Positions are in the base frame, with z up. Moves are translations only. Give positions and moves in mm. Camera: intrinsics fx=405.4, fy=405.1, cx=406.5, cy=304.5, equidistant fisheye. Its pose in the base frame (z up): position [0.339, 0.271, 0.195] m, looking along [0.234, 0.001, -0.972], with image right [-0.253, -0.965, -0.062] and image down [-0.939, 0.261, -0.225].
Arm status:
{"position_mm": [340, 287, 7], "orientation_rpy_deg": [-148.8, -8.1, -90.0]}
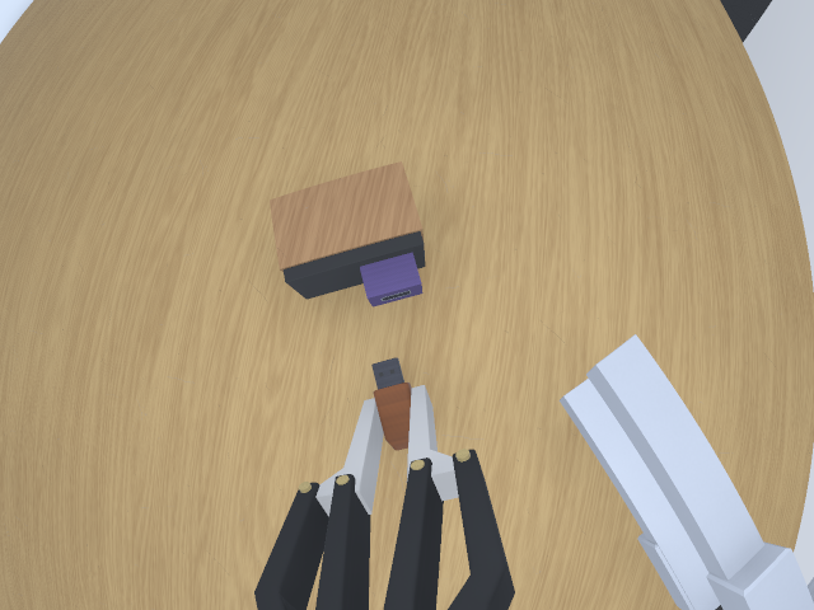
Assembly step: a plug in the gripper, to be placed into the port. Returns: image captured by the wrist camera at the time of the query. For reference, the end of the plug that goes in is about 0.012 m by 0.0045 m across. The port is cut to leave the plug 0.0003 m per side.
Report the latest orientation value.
[-148.8, -8.1, -90.0]
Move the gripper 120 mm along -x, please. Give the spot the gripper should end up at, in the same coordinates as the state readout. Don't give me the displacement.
[220, 287, 7]
